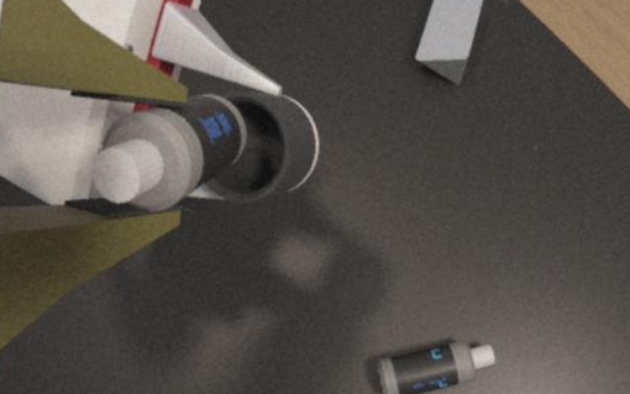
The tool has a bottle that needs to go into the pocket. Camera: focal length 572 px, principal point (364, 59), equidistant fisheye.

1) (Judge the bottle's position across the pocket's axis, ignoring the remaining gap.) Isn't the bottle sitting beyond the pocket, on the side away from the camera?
Yes

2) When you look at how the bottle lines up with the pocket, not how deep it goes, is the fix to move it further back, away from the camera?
No

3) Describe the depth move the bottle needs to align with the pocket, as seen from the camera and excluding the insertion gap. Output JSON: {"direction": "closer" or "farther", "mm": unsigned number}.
{"direction": "closer", "mm": 8}

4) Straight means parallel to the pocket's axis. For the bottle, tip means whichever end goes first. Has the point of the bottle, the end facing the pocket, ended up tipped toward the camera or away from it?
Away from it

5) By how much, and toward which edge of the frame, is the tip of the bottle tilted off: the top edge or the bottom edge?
8° toward the top edge

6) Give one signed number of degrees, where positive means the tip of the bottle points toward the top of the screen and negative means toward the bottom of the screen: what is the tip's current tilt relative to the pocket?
8

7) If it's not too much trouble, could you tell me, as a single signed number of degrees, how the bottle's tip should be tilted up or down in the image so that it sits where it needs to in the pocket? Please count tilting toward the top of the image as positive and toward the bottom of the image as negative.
-8°

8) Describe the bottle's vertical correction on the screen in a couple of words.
Move it down
